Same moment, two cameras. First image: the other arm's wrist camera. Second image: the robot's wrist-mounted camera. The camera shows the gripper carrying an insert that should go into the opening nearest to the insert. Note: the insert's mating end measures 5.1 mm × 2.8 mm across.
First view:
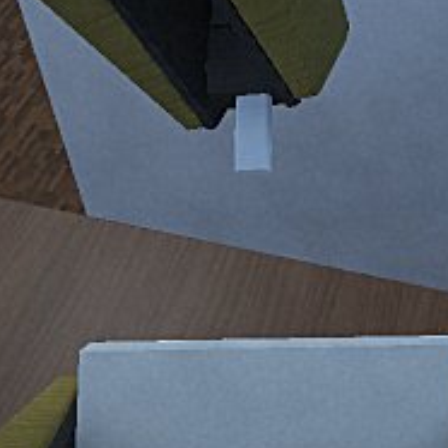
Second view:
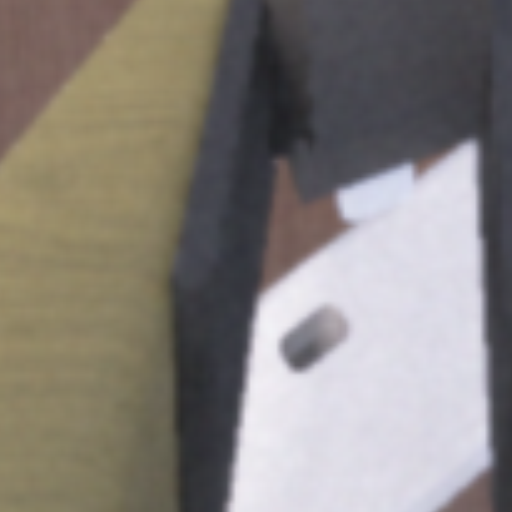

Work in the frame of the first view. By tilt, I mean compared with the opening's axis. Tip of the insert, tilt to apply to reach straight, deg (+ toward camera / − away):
-6°

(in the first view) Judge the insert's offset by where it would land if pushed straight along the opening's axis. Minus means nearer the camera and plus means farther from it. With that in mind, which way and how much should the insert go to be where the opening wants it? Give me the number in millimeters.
-1.0 mm

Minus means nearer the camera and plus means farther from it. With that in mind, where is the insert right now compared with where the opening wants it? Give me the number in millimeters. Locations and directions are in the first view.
+1.0 mm

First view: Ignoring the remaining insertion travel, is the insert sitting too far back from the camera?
Yes.

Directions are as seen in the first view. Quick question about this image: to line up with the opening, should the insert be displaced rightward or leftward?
It should be displaced leftward.

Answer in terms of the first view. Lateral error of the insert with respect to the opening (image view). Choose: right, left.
Right
